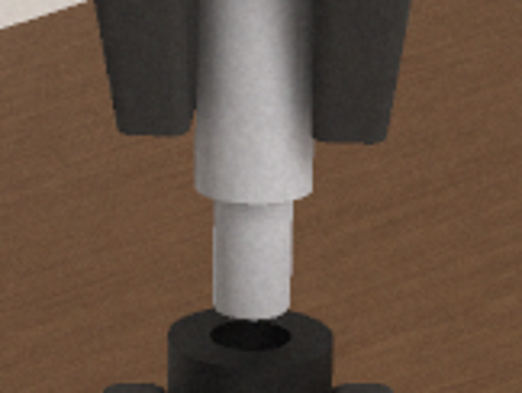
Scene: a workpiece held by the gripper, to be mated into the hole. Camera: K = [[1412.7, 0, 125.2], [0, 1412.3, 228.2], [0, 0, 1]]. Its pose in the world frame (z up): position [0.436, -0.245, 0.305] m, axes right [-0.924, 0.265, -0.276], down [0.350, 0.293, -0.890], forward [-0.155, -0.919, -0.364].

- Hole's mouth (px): [250, 335]
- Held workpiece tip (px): [251, 306]
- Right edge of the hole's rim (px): [291, 336]
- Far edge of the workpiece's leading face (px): [251, 293]
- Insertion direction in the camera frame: [0.01, 0.95, 0.31]
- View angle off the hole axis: 68 deg
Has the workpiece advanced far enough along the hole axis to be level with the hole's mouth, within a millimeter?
No
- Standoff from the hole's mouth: 3 mm
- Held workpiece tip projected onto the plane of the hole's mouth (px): [250, 335]
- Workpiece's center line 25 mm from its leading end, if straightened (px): [256, 65]
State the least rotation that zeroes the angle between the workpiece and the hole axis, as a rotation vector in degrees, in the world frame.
[0, 0, 0]
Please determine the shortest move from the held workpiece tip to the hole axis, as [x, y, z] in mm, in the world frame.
[0.0, 0.0, 0.0]
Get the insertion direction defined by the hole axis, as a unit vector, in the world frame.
[0.28, 0.00, -0.96]
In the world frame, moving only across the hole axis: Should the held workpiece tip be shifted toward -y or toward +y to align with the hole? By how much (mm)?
0 mm
